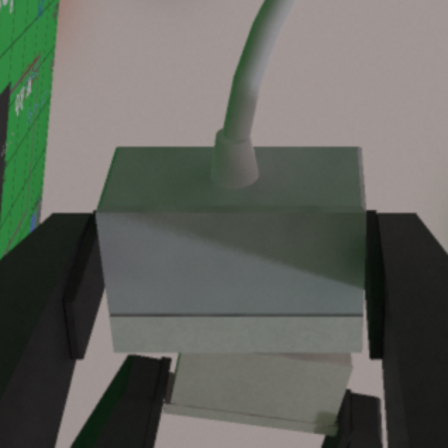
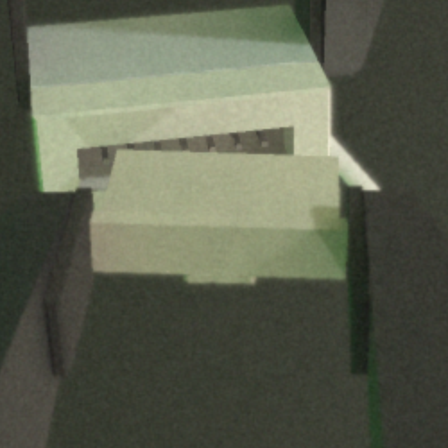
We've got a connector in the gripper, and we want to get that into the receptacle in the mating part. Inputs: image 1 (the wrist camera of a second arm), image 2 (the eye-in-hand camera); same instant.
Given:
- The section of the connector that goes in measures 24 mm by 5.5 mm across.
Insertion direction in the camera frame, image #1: [0.00, -0.87, -0.49]
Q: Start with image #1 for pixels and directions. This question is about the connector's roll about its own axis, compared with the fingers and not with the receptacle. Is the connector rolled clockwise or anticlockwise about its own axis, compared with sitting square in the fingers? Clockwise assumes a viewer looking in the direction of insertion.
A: Clockwise
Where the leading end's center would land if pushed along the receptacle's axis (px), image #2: (222, 154)
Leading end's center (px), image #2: (227, 172)
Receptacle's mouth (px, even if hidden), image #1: (241, 317)
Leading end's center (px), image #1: (270, 339)
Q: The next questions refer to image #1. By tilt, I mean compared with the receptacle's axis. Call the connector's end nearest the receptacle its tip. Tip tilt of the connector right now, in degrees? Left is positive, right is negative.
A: -13°
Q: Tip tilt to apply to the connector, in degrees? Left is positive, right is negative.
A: +13°
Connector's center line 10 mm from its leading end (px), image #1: (256, 388)
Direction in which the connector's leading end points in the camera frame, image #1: [0.22, -0.84, -0.50]
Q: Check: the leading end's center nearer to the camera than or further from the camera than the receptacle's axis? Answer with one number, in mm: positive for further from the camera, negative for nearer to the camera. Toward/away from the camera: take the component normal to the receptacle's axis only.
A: -0.4
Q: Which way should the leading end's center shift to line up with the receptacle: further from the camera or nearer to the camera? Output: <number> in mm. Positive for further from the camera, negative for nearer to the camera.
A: 0.4
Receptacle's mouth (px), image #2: (187, 159)
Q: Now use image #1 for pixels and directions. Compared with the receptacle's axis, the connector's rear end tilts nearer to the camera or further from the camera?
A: Further
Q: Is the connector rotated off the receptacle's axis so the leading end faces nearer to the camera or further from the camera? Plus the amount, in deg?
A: Nearer, 2 degrees
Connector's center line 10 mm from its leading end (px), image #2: (221, 225)
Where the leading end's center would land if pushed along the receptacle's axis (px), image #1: (269, 318)
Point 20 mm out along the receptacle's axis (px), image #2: (215, 262)
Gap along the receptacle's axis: 4.0 mm
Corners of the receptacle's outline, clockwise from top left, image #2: (76, 148), (293, 126), (293, 169), (80, 193)
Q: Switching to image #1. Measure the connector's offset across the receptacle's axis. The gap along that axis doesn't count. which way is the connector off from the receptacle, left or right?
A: right
